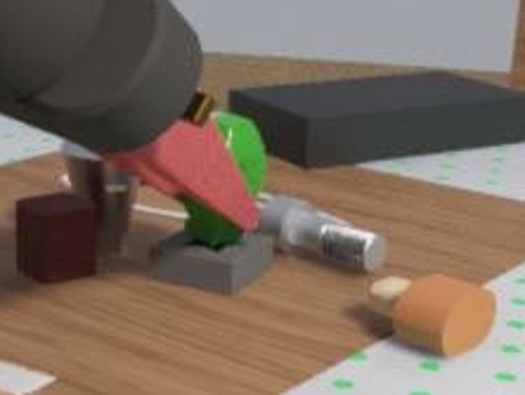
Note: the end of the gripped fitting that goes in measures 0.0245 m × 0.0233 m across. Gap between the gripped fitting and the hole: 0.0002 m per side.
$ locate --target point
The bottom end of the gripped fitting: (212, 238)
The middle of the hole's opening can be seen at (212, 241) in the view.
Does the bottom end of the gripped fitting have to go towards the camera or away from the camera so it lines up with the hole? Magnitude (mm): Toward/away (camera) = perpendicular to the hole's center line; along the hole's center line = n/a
Can't tell exactly from this view: probably between 8 mm towards and 5 mm away. I'd look again from closer, or from another side.

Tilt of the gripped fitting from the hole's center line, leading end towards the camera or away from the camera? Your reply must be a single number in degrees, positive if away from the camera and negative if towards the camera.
3.3

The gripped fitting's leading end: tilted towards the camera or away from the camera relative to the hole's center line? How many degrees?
Away, 3.3°

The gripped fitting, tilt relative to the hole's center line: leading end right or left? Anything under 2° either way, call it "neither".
Left

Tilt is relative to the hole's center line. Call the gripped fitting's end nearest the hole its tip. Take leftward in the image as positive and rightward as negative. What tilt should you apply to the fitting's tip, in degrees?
-6.1°

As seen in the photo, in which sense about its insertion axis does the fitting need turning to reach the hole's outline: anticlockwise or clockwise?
anticlockwise

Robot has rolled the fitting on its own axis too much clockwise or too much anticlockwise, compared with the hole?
clockwise
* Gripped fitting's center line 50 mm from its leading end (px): (229, 123)
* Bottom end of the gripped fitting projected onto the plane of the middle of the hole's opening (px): (212, 241)
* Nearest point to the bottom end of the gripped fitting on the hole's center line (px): (212, 238)
